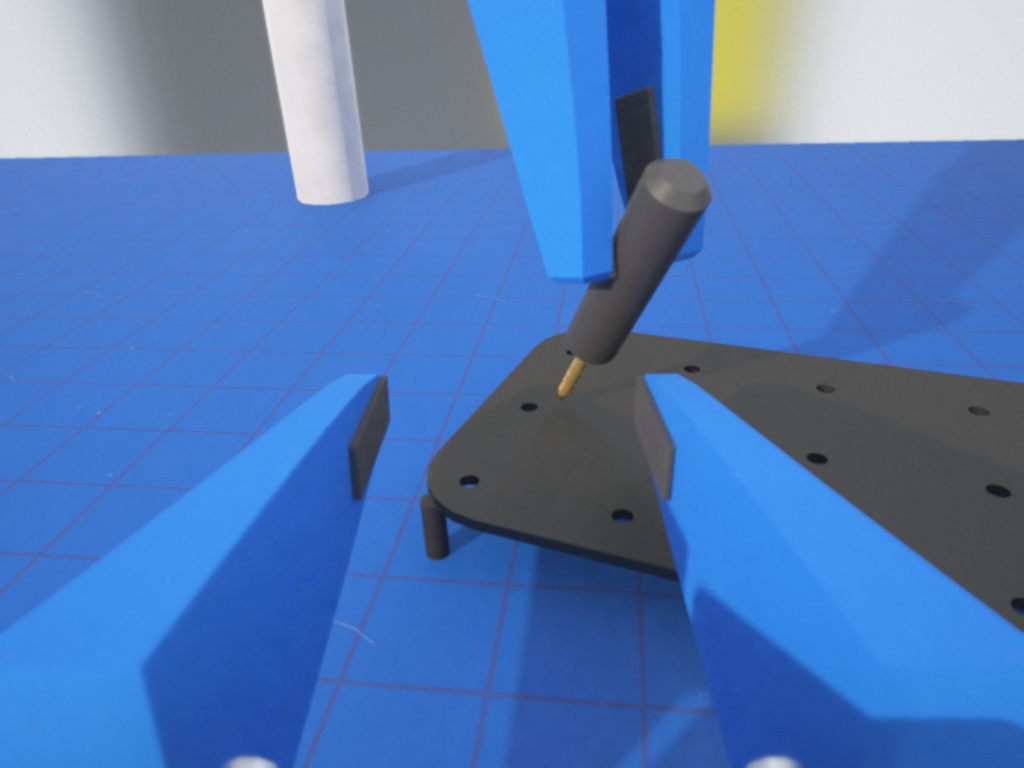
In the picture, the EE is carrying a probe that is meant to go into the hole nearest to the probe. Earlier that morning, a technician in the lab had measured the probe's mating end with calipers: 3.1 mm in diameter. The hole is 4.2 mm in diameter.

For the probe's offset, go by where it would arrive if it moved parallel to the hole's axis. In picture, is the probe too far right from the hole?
Yes

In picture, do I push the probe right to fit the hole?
No

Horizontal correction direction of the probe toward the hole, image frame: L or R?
L

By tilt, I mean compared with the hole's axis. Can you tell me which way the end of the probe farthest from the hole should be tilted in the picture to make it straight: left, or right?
Left

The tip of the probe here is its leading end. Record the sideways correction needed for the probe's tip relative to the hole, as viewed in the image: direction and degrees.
Right, 15.4°

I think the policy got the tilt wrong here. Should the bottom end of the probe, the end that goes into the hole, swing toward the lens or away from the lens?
toward
